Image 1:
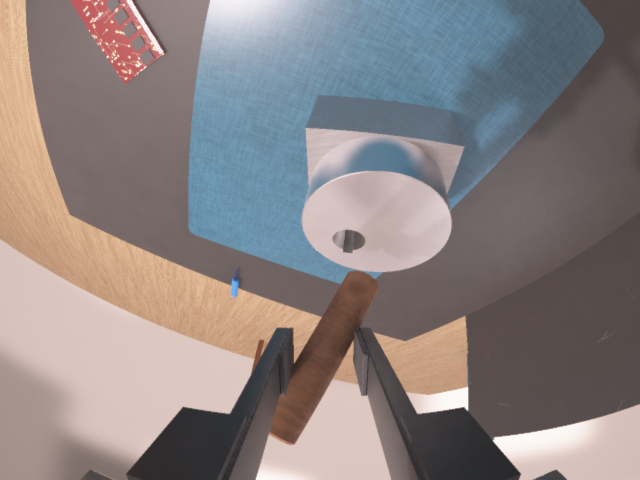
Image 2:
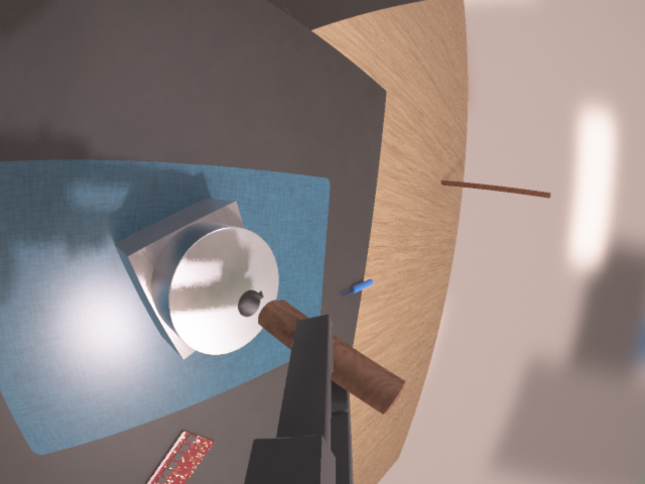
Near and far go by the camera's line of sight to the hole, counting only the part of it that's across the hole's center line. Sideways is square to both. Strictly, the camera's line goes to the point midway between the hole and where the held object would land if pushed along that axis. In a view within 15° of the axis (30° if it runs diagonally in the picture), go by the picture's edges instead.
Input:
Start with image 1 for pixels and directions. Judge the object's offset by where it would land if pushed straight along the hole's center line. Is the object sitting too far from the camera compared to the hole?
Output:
No
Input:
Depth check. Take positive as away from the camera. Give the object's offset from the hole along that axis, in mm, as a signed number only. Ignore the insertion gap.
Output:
-6.3
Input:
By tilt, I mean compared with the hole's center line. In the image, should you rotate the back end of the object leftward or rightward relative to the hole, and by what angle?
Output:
Rightward, 20°
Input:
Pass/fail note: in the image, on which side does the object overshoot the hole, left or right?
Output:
Right
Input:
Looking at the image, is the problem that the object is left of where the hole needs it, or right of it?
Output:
It's right of it.
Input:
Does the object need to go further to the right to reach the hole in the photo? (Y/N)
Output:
N
